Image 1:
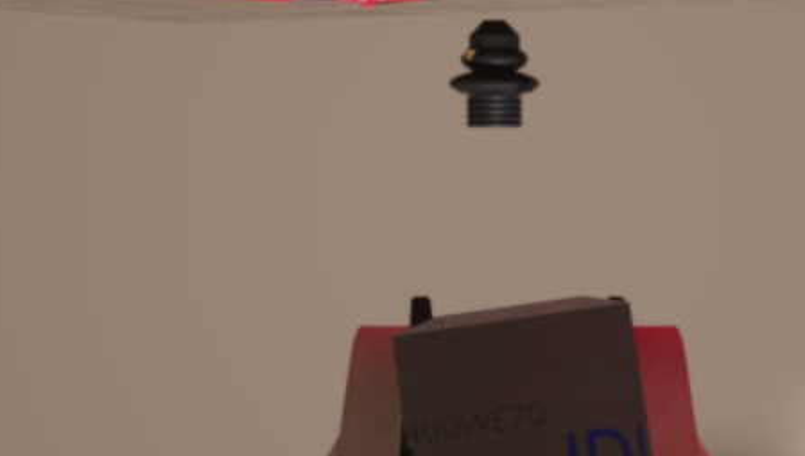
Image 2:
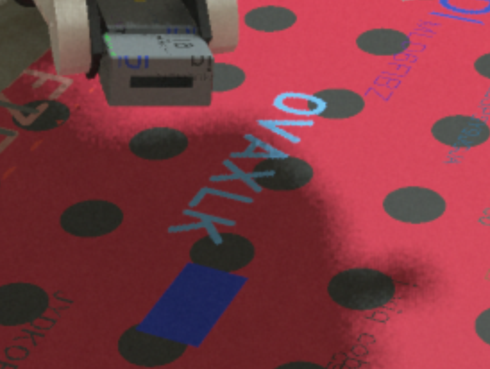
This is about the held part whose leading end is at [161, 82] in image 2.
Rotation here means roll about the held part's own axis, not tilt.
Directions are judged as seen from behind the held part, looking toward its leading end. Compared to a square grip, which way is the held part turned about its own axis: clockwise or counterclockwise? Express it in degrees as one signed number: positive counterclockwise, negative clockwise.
8
